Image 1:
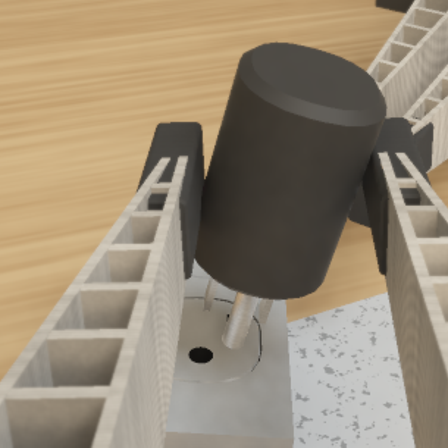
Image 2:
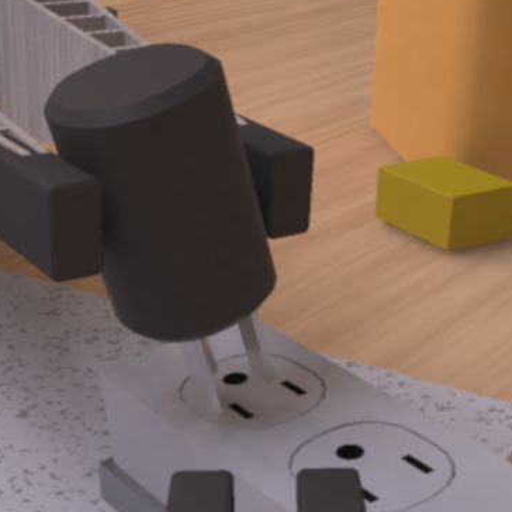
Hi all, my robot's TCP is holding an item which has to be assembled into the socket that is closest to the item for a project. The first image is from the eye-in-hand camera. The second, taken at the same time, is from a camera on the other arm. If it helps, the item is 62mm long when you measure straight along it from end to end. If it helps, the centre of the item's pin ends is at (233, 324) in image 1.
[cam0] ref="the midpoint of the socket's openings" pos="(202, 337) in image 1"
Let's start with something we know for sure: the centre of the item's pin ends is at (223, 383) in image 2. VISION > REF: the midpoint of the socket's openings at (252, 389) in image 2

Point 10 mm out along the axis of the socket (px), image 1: (205, 300)
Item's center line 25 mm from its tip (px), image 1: (263, 232)
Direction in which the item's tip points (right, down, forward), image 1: [-0.27, 0.87, 0.41]
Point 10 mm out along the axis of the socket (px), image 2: (248, 344)
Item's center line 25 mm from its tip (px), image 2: (188, 271)
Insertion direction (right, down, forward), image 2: [0.07, 0.84, 0.53]
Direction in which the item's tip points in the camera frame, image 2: [0.23, 0.79, 0.58]
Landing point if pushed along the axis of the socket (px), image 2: (225, 401)
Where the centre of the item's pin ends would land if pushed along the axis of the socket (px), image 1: (231, 339)

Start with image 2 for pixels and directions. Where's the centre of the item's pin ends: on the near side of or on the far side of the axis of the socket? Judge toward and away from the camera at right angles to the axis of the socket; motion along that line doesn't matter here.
Near side

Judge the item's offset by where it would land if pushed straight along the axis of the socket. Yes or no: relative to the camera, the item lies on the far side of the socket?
No

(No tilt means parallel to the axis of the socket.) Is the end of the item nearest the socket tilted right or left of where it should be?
right

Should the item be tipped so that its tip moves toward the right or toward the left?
Its tip should move toward the left.

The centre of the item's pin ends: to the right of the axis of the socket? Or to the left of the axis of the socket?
Left

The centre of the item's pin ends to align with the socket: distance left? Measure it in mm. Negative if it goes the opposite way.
-5.6

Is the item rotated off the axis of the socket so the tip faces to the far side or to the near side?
Far side

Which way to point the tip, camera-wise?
Toward the camera.
